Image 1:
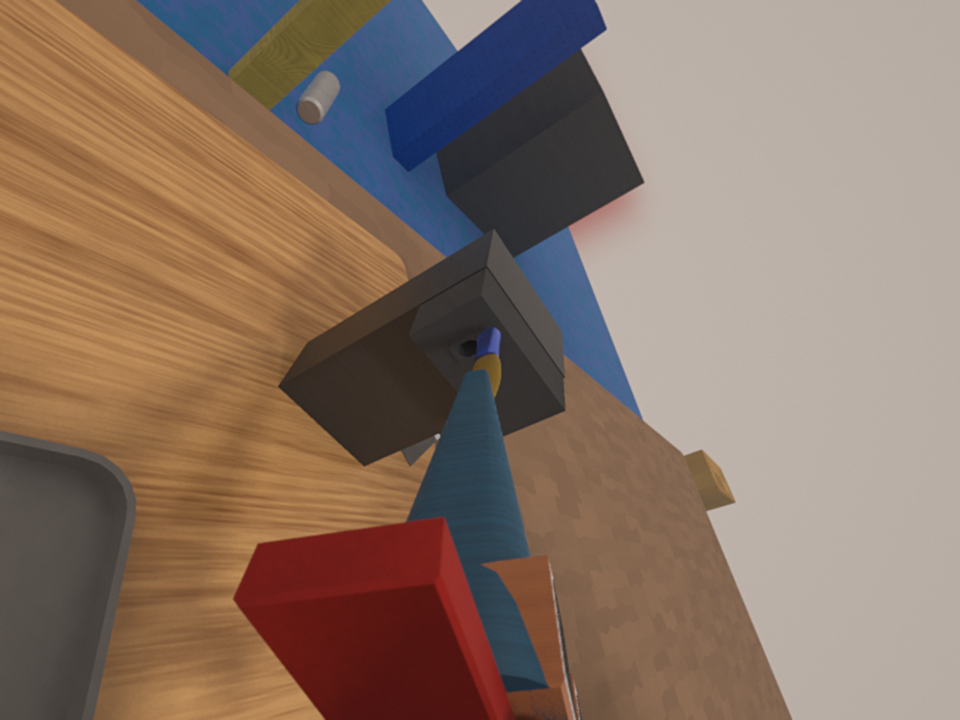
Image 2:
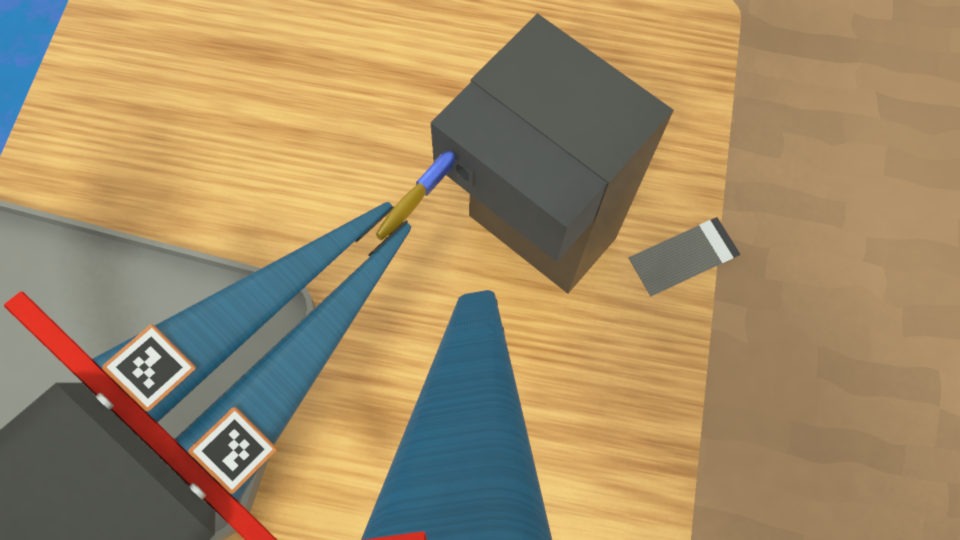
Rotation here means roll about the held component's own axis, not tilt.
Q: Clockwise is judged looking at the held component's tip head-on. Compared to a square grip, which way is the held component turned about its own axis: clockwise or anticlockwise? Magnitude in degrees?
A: clockwise, 19 deg
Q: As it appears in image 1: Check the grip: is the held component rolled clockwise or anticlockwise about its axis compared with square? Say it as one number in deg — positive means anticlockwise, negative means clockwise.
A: 19
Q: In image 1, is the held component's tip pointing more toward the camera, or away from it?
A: away
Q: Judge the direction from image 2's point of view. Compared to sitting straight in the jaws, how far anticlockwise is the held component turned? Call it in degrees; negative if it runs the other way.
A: 19
